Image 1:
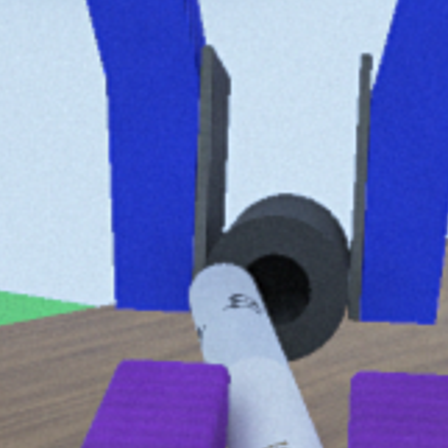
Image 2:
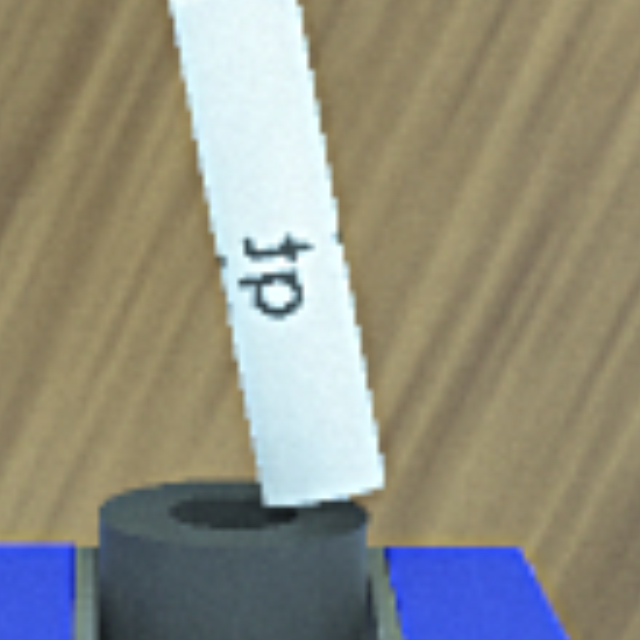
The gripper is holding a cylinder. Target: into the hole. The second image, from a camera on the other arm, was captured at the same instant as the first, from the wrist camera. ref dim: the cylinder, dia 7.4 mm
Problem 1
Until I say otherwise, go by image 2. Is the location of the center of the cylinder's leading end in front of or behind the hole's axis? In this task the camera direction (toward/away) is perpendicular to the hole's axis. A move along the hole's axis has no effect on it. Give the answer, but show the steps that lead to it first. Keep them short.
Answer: Tip at (324, 492), hole at (233, 512)
Gap along the axis ≈ 1.0 mm
Pushed straight in, it lands at (324, 509)
Its miss has a component of 5.0 px away from the viewer
Scale that way ≈ 4.15 px/mm
Offset = 5.0 / 4.15 = 1.2 mm
Final answer: Behind

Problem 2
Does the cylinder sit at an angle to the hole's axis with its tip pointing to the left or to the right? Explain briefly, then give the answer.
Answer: Tip at (324, 492)
20 mm back along its center line: (264, 167)
If it were straight, that would be at (333, 164)
The difference has a component of 68.2 px to the left
At about 16.84 px/mm, that's 68.2 / 16.84 = 4.0 mm
Its back end leans asin(4.0 / 20) = 12° that way, so its tip points to the right
Final answer: Right

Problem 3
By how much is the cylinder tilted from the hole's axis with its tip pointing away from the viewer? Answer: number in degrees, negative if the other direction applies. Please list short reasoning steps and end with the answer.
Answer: If it were straight, the cylinder would be seen about 76° from end-on
It's seen about 83° from end-on
Its back end leans 83 - 76 = 7° away from the viewer, so its tip points toward the viewer
Final answer: -7
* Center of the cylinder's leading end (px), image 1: (223, 296)
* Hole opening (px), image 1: (274, 290)
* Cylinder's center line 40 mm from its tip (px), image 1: (270, 437)
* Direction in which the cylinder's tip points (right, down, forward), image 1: [-0.18, -0.36, 0.92]
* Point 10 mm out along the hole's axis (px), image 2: (235, 350)
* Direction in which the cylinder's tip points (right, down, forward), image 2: [0.19, 0.98, 0.11]
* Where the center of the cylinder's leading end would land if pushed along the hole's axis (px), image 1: (224, 295)
